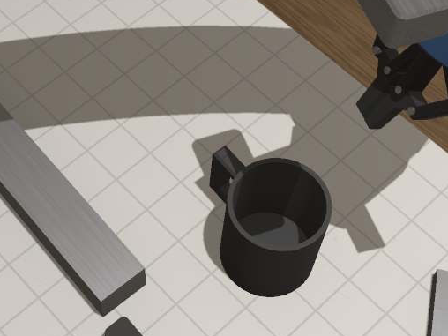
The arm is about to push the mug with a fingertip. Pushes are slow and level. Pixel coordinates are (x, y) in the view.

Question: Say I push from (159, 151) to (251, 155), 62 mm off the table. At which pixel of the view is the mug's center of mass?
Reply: (266, 226)

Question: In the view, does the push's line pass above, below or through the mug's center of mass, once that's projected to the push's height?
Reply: Above it

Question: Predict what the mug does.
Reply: It slides, and turns clockwise by about 35° (seen from above).
